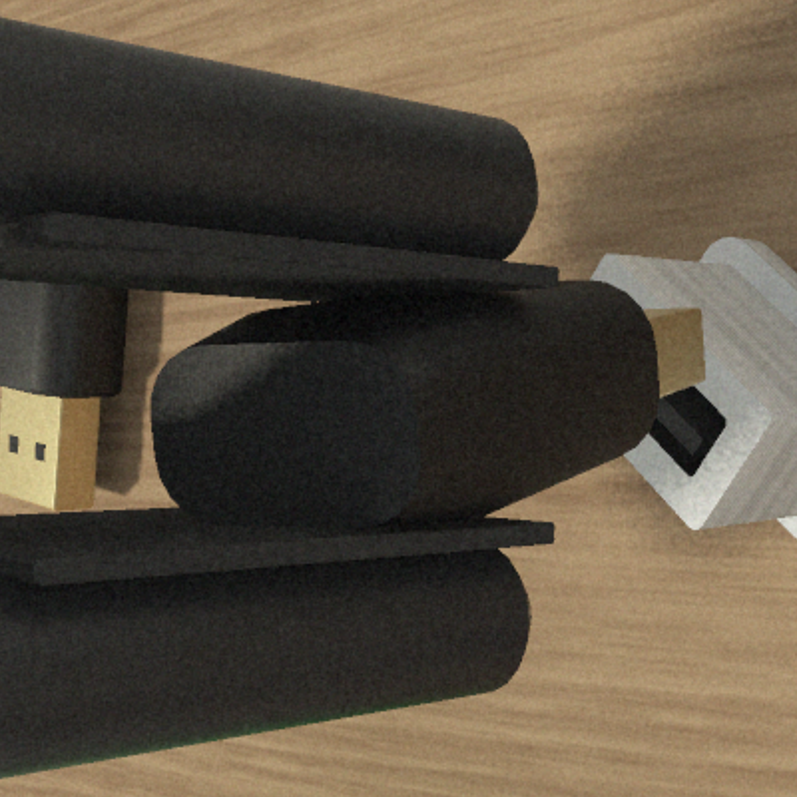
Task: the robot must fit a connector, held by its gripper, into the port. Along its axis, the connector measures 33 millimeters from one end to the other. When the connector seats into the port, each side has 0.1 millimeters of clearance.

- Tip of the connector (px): (613, 347)
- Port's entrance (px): (650, 388)
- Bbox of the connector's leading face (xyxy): [521, 306, 707, 385]
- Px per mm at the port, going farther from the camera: 12.0
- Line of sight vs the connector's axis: 24.6°
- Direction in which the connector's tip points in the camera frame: [0.32, -0.12, 0.94]
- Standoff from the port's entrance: 5.1 mm
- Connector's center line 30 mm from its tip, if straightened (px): (169, 338)
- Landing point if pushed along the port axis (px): (665, 348)
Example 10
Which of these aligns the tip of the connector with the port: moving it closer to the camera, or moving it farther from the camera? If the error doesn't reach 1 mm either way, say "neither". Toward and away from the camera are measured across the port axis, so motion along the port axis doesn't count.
Farther
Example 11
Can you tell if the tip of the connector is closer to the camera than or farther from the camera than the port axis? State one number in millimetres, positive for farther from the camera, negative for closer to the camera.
-1.2
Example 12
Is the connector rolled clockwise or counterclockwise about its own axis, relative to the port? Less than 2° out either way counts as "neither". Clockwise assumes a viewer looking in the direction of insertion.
Counterclockwise
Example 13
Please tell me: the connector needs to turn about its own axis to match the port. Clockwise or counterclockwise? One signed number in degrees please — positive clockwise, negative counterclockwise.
38.9
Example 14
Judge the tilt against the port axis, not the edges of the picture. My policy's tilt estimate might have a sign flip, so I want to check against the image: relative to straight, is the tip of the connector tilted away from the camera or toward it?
The tip is tilted away from the camera.
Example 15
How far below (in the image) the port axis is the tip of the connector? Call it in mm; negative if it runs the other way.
-2.6
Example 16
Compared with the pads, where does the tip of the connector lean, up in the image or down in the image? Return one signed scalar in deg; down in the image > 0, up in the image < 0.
-8.6
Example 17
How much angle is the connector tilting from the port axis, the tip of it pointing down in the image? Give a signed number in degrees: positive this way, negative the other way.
-7.0
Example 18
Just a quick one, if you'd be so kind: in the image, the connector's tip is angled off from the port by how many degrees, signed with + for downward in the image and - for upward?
-7.0°
